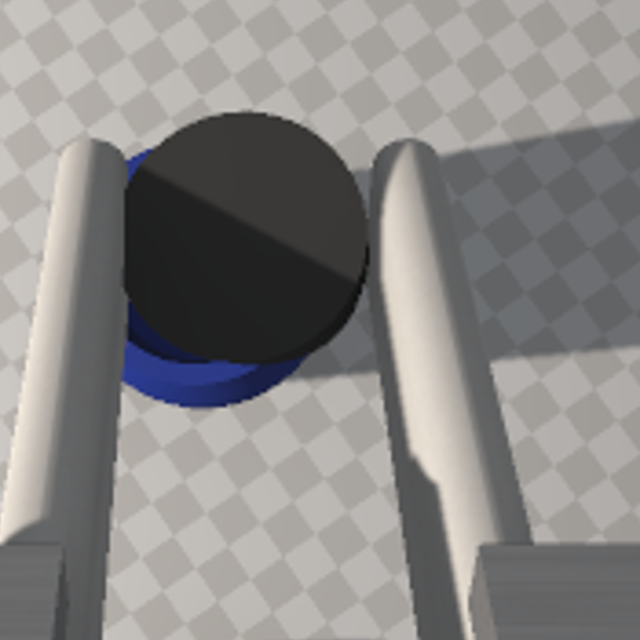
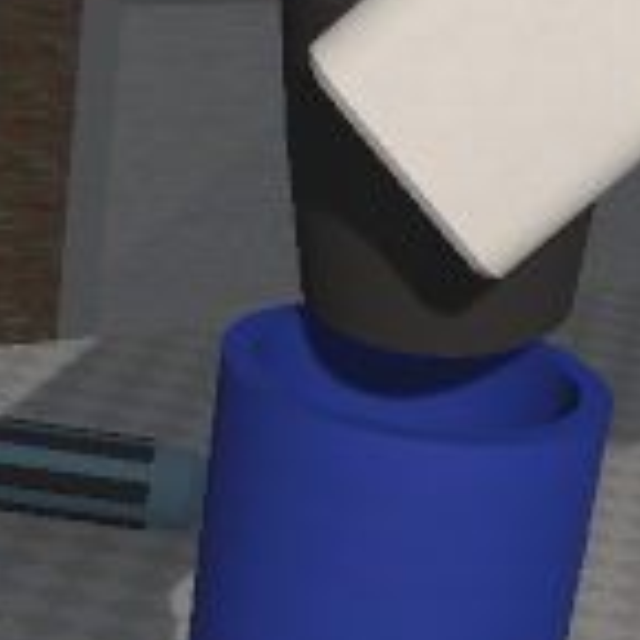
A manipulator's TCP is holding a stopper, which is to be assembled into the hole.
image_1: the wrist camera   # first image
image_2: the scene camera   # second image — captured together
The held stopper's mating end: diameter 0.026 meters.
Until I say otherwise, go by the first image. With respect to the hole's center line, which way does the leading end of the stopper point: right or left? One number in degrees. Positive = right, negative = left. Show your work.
Leading end at (273, 272)
20 mm back along its center line: (249, 246)
If it were straight, that would be at (279, 264)
The difference has a component of 29.4 px left
At about 8.89 px/mm, that's 29.4 / 8.89 = 3.3 mm
Its upper end leans asin(3.3 / 20) = 9° that way, so its leading end points right
Answer: 9
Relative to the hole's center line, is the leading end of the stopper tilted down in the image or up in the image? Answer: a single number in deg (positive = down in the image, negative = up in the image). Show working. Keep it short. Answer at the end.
Leading end at (273, 272)
20 mm back along its center line: (249, 246)
If it were straight, that would be at (279, 264)
The difference has a component of 18.0 px up in the image
At about 8.82 px/mm, that's 18.0 / 8.82 = 2.0 mm
Its upper end leans asin(2.0 / 20) = 6° that way, so its leading end points down in the image
Answer: 6
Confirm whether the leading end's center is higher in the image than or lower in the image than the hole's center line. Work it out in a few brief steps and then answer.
Leading end at (273, 272), hole at (193, 261)
Gap along the axis ≈ 3.5 mm
Pushed straight in, it lands at (273, 273)
Its miss has a component of 12.2 px down in the image
Scale that way ≈ 7.64 px/mm
Offset = 12.2 / 7.64 = 1.6 mm
Answer: lower
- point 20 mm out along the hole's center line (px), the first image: (188, 252)
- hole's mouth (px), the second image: (418, 369)
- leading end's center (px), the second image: (437, 288)
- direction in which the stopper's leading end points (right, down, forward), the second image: [-0.05, 0.73, 0.68]
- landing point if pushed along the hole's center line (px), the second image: (431, 329)
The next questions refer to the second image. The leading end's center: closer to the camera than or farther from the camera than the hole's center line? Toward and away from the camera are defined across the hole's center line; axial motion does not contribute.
farther
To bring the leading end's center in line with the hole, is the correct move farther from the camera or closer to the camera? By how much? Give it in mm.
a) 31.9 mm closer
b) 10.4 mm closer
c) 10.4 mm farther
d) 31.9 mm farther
b
